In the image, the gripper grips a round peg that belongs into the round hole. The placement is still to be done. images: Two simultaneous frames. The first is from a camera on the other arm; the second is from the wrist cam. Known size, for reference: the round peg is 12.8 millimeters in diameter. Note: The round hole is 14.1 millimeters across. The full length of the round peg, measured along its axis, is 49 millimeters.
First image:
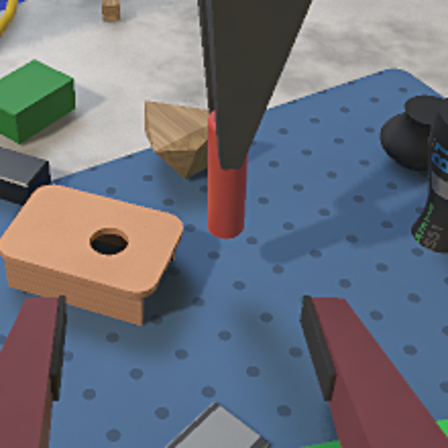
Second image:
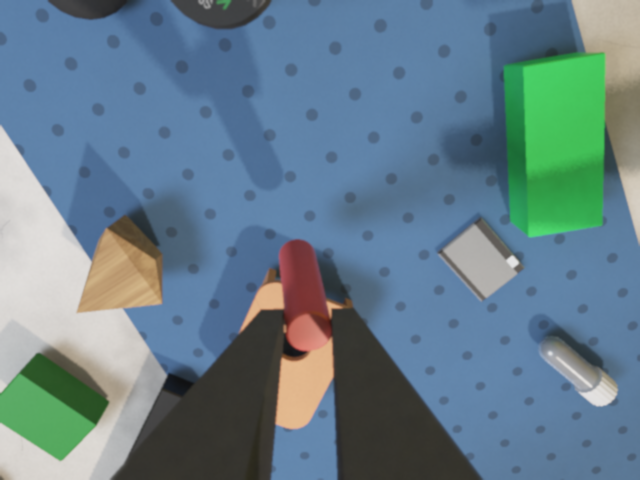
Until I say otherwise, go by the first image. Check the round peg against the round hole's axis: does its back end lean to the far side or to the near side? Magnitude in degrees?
5 degrees to the near side

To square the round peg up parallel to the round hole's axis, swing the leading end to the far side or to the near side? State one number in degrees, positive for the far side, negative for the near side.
-5

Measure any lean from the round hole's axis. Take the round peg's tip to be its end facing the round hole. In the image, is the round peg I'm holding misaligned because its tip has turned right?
Yes
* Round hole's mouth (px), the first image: (109, 241)
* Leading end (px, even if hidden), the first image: (225, 226)
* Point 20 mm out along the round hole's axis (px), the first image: (107, 198)
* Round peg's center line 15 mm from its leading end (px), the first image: (226, 196)
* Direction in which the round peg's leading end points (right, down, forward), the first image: [0.08, 0.62, 0.78]
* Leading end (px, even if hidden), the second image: (297, 254)
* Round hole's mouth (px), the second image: (293, 346)
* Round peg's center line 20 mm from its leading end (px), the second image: (301, 281)
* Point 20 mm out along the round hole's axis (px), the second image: (292, 375)
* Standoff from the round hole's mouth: 7.1 mm
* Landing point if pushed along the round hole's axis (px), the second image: (297, 248)
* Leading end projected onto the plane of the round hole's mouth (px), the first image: (224, 240)
